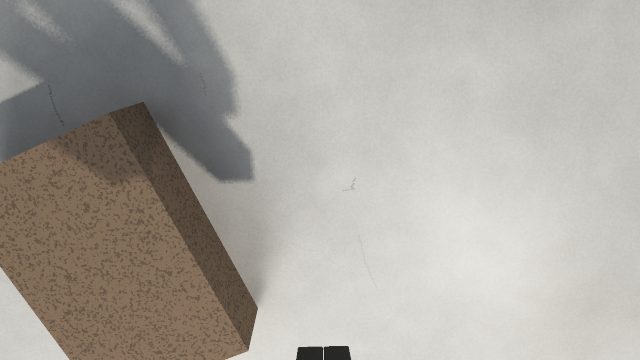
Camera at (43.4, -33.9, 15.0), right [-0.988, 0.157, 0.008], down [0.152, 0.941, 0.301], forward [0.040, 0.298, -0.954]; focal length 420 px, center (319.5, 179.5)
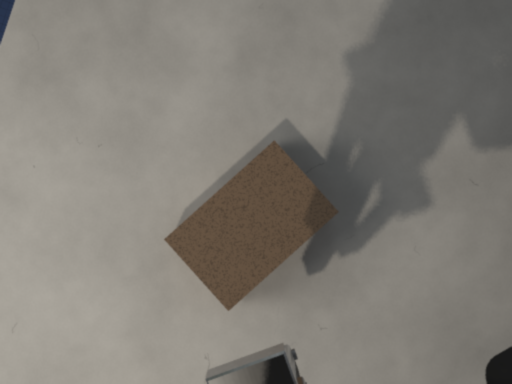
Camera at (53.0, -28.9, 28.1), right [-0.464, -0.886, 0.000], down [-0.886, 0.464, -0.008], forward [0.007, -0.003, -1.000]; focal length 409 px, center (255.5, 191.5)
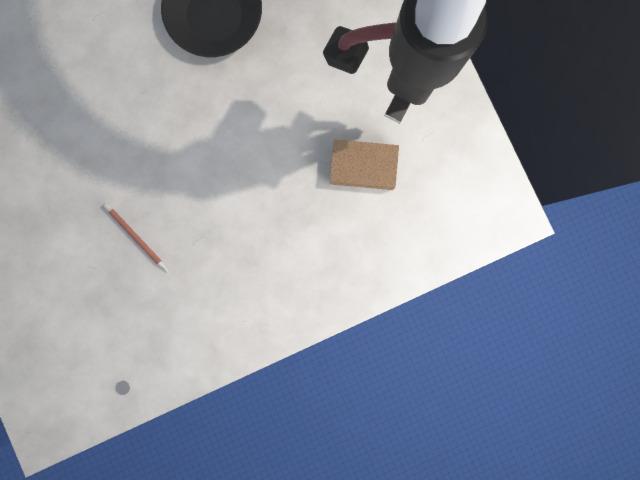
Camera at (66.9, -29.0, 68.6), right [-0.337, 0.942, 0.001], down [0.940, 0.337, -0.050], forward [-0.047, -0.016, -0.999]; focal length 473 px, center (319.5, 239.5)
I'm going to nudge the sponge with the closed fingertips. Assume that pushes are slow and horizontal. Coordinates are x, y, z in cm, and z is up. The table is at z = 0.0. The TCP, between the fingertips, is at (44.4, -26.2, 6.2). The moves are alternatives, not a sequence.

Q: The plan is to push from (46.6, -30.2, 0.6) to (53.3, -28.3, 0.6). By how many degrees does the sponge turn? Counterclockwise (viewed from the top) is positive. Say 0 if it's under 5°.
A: 38

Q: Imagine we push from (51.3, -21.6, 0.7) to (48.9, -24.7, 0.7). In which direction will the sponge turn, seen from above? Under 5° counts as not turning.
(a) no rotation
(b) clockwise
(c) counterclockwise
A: c

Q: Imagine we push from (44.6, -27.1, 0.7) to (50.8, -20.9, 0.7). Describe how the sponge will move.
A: It slides, and turns clockwise by about 35° (seen from above).

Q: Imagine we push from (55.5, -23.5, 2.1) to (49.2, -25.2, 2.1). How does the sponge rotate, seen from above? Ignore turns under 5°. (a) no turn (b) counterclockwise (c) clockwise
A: b

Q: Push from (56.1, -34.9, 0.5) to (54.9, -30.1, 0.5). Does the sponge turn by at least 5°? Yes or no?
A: Yes

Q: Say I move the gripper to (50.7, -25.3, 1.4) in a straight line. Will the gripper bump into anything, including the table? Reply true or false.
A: true
